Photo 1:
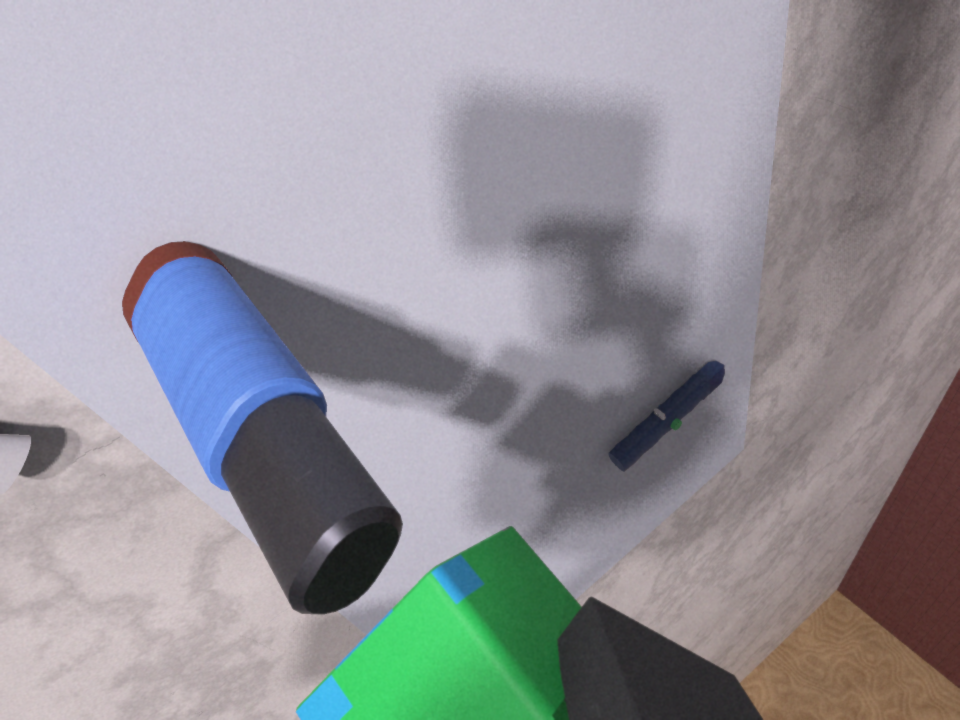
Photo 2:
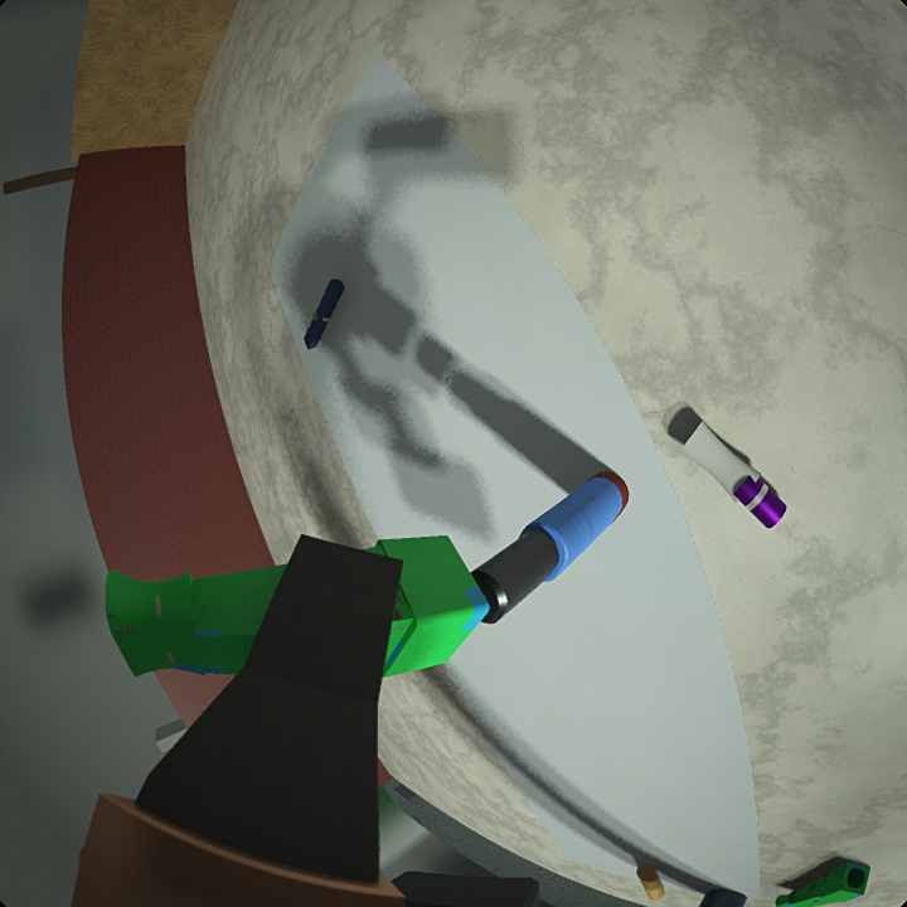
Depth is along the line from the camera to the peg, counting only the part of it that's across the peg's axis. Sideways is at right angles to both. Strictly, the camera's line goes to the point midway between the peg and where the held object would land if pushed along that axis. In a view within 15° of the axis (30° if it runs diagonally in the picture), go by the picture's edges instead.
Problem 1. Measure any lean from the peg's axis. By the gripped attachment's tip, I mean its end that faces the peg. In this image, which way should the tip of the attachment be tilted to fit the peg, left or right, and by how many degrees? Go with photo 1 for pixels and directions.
Right, 3 degrees
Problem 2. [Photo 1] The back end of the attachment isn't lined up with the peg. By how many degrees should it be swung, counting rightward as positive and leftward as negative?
-3°
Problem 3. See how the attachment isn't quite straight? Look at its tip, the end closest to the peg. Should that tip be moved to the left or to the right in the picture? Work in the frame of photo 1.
Right
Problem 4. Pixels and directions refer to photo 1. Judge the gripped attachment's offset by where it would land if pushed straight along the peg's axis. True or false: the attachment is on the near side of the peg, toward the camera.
False
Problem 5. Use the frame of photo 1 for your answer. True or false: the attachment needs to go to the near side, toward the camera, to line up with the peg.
True
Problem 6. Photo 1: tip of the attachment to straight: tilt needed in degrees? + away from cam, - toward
+20°
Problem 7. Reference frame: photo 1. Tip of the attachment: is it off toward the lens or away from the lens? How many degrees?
Toward the lens, 20°
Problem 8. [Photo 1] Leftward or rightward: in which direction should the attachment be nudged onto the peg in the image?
Leftward
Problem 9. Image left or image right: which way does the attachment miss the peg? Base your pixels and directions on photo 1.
Image right
